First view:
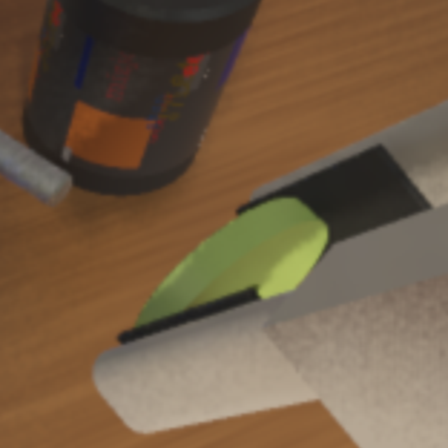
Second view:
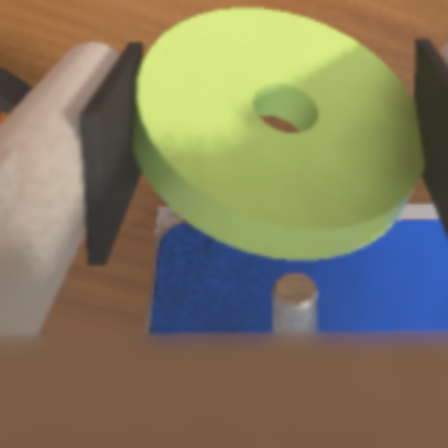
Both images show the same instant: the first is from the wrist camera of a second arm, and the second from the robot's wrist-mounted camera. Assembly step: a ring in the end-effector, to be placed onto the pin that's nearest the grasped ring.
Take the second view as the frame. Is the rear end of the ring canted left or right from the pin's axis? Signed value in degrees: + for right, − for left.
15

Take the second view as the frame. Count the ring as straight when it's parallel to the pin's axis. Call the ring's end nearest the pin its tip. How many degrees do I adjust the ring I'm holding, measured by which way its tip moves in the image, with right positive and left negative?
15°

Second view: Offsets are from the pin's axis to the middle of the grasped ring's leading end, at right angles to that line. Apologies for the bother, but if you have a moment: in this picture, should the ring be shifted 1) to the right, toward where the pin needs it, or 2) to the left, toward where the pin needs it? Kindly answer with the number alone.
1

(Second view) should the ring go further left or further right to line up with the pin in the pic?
further right
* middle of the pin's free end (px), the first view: (62, 193)
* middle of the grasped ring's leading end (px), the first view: (215, 277)
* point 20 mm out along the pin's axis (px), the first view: (137, 241)
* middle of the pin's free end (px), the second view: (295, 289)
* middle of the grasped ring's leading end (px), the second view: (273, 139)
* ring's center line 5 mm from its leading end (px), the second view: (281, 117)
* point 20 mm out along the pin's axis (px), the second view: (295, 215)
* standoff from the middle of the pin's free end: 37.8 mm
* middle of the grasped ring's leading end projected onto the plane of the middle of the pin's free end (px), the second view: (275, 288)
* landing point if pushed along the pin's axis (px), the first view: (71, 184)
